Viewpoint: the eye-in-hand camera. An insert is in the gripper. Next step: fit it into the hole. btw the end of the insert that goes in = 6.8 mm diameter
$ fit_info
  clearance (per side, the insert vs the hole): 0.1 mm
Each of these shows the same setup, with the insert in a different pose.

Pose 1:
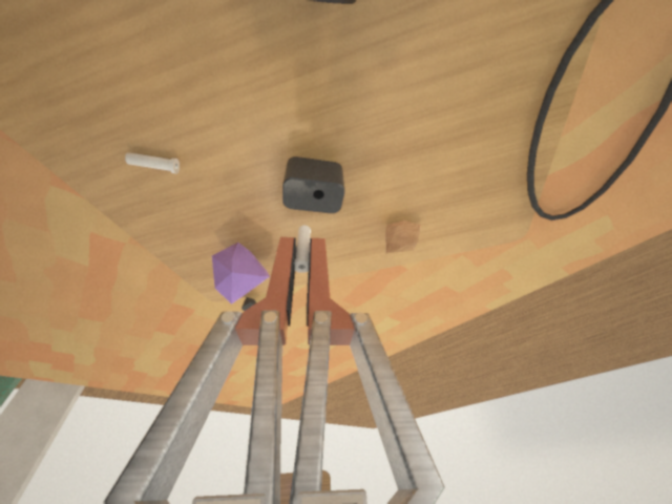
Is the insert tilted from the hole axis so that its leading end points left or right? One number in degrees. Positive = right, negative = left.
0
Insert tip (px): [304, 229]

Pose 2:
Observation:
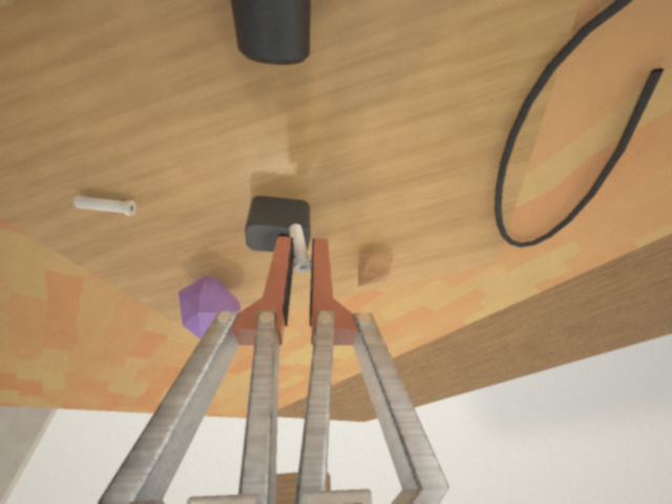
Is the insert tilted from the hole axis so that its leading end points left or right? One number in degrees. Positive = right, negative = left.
-10
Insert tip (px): [295, 228]
